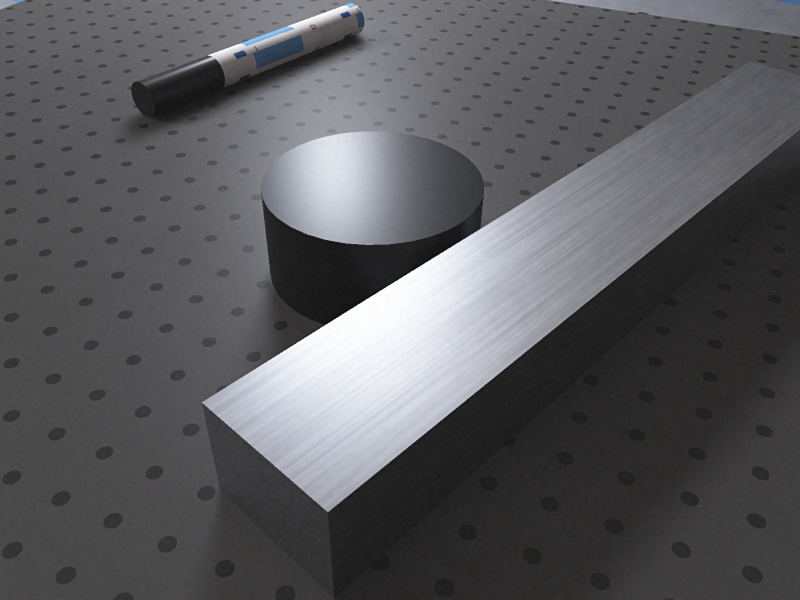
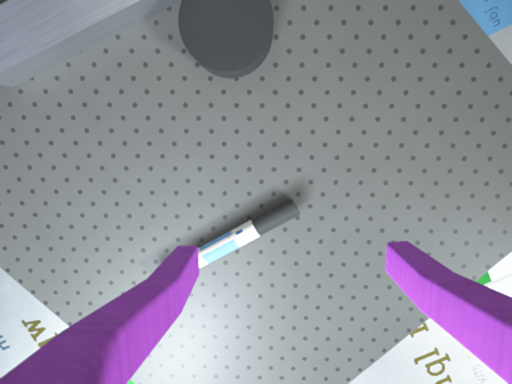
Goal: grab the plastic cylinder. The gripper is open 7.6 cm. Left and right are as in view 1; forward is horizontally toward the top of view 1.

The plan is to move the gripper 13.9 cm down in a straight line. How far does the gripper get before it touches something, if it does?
All the way
